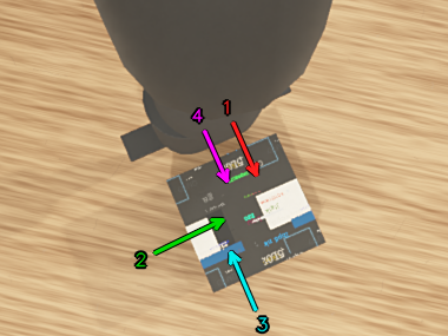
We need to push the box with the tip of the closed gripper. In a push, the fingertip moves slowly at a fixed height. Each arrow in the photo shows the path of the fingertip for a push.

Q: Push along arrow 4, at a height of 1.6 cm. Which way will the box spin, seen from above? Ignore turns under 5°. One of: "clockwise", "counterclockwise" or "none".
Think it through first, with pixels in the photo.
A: The push goes from (204, 131) to (226, 180).
In the photo, it goes mostly down.
The center of mass is at (242, 211).
The push's line passes through the center of mass.
Pushing down, through the center of mass, slides it with almost no turn.
Answer: none
